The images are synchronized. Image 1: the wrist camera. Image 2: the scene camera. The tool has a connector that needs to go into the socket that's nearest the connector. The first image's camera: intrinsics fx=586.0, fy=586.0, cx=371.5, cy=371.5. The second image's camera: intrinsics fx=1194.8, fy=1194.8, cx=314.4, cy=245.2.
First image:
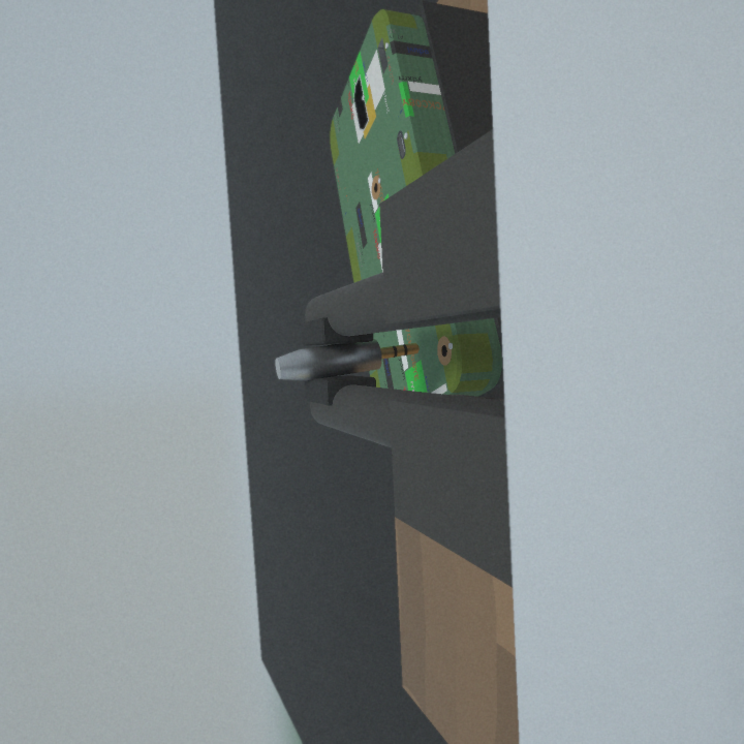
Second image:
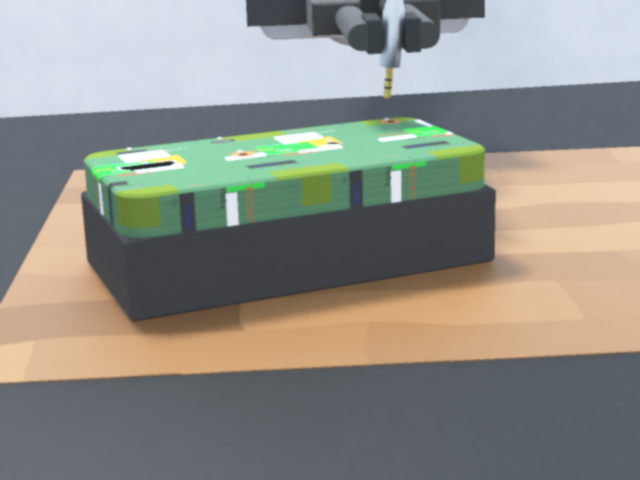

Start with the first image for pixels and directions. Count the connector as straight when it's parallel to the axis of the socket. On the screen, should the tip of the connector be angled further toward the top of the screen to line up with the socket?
No

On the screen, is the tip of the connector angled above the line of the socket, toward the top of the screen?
Yes

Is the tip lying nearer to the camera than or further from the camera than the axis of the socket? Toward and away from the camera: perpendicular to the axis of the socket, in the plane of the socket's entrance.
Nearer

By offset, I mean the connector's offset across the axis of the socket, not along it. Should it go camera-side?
No.

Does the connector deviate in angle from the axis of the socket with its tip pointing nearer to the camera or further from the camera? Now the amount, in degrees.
1.3° nearer

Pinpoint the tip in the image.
(417, 348)

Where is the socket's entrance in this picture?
(444, 350)

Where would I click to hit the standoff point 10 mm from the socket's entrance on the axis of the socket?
(416, 352)

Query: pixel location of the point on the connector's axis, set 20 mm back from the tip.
(357, 356)

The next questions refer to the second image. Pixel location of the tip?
(387, 97)

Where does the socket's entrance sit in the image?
(390, 121)

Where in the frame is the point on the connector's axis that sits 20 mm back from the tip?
(390, 52)

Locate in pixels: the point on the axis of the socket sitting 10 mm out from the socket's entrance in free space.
(390, 99)

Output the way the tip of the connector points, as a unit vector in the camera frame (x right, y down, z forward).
[-0.06, 0.94, 0.32]

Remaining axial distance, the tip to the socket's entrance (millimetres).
10 mm

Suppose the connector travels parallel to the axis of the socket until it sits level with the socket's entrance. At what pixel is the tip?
(387, 120)

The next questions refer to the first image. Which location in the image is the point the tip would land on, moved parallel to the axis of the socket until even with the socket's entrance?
(446, 346)
